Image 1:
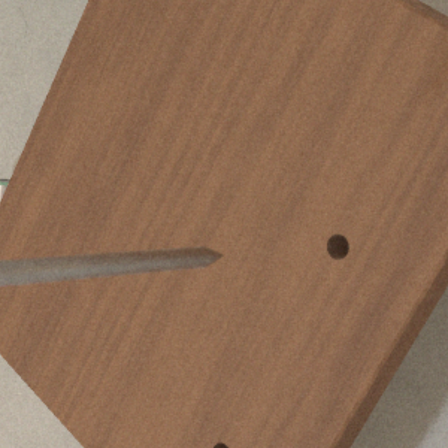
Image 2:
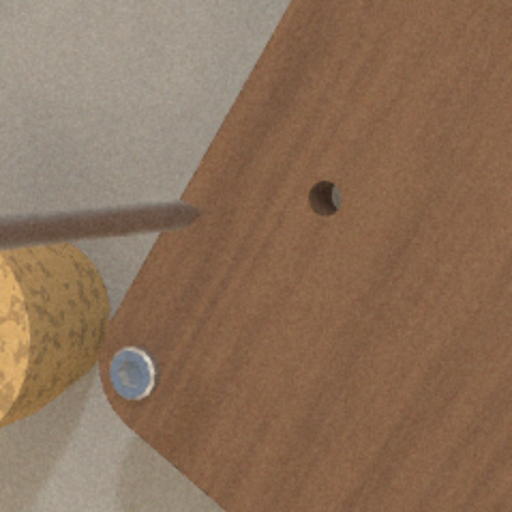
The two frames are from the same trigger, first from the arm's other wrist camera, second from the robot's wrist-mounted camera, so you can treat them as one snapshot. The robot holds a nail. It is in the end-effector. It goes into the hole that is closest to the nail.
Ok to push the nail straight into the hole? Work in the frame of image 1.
Yes. It's lined up and straight, so push it straight in.
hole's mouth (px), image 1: (337, 246)
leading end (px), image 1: (221, 255)
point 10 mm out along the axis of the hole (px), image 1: (295, 250)
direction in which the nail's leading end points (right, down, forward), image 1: [0.65, 0.04, 0.76]
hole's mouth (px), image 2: (324, 198)
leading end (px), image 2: (200, 212)
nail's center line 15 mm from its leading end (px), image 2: (101, 222)
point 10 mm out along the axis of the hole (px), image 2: (280, 203)
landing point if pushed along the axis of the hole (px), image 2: (325, 198)
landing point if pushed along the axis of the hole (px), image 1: (337, 247)
